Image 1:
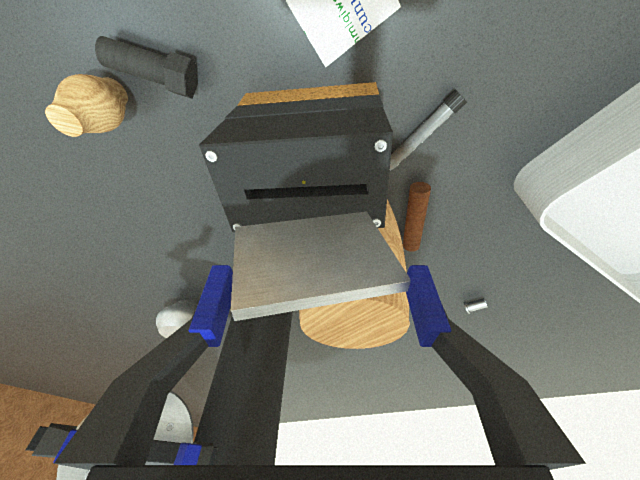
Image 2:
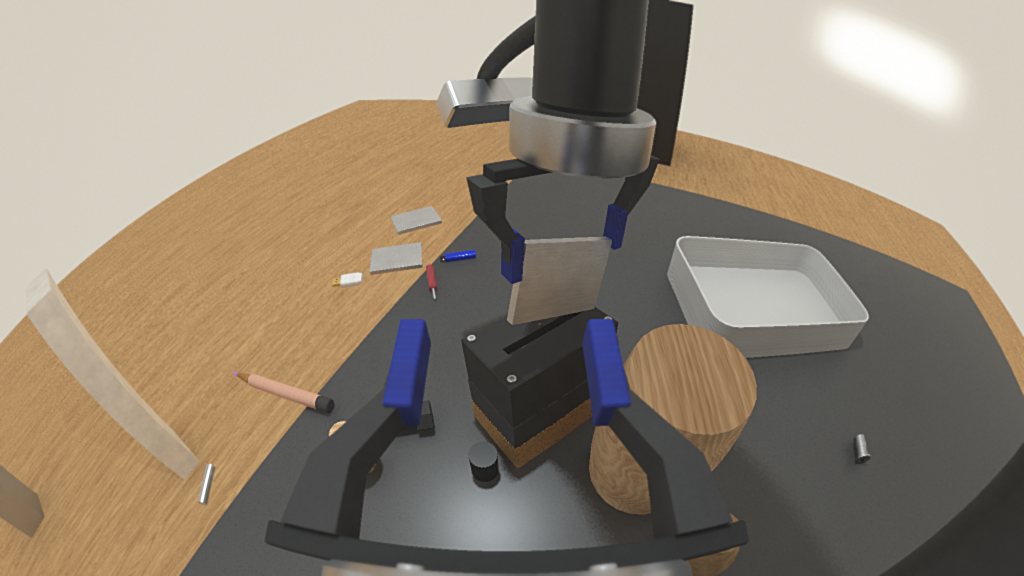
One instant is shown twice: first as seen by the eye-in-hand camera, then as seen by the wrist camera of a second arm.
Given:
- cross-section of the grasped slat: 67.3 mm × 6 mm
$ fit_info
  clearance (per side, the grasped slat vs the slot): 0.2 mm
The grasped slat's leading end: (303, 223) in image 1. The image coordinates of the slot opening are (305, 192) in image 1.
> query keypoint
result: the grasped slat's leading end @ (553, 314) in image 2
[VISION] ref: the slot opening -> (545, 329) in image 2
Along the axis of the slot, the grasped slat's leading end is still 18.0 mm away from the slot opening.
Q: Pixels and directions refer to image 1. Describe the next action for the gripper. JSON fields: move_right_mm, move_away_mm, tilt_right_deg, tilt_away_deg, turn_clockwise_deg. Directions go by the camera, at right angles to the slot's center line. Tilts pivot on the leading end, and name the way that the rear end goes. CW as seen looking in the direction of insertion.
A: {"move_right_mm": -2.4, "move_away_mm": -7.4, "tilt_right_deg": -15, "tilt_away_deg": 6, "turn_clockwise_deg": -5}
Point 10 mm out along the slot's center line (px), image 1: (303, 202)
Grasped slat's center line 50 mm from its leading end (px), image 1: (325, 298)
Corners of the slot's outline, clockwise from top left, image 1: (243, 190), (368, 184), (367, 194), (246, 199)
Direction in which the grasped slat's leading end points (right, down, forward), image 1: [-0.21, -0.61, 0.77]
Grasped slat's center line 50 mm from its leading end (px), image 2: (570, 241)
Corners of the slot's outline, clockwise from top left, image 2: (502, 348), (577, 306), (583, 310), (508, 354)
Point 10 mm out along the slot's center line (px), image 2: (545, 318)
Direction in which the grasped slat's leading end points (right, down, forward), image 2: [-0.15, 0.90, 0.42]
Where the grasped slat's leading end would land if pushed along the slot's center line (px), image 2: (553, 334)
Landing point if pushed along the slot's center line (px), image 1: (307, 204)
